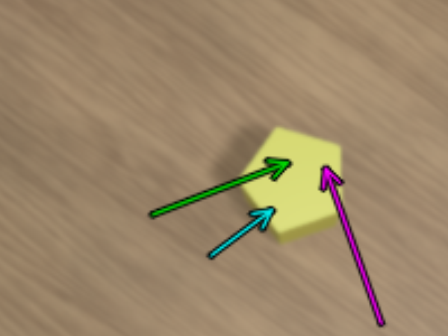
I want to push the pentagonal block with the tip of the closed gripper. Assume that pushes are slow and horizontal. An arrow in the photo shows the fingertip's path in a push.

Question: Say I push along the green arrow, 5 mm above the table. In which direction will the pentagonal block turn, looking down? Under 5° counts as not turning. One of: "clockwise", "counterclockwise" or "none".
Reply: clockwise
